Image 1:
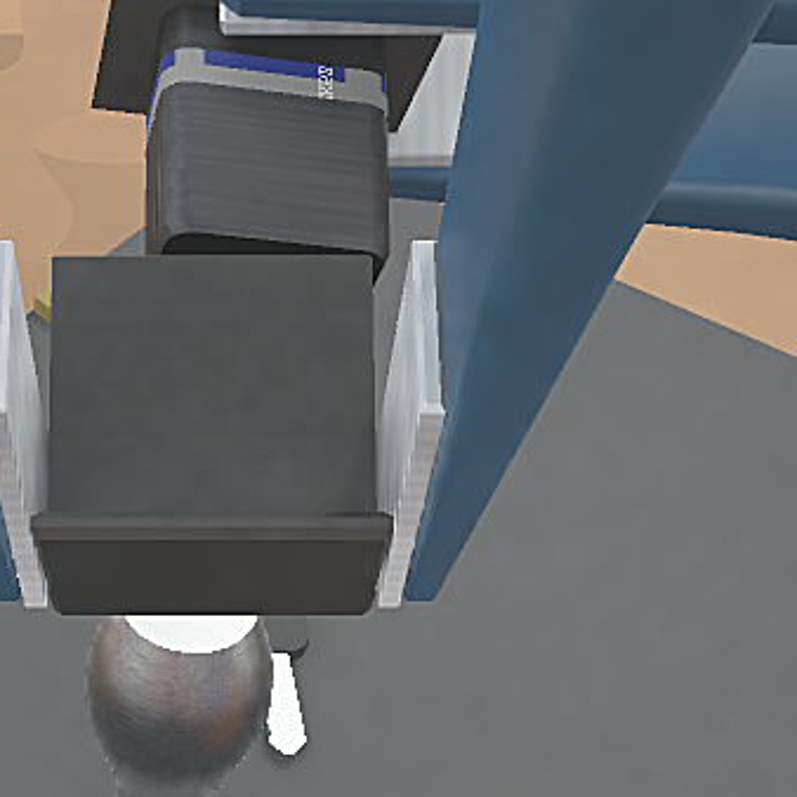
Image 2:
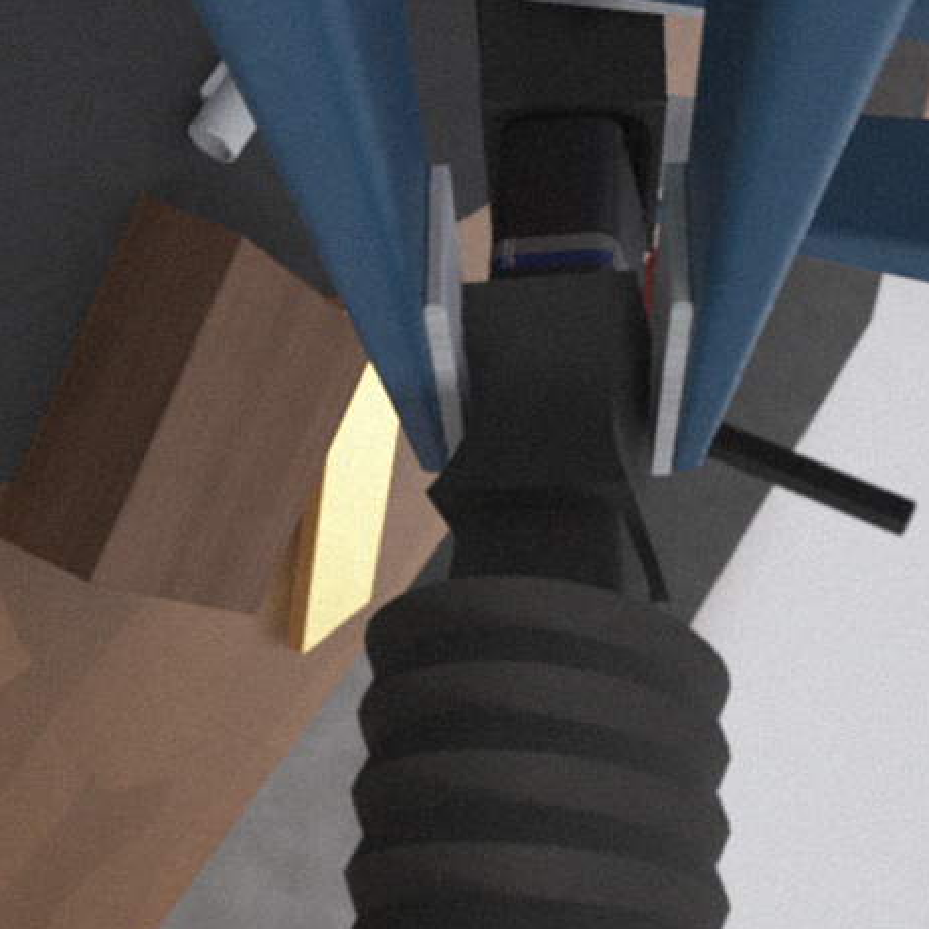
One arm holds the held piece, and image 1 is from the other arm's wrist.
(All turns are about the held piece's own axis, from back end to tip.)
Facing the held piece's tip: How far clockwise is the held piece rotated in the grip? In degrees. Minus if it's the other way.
11
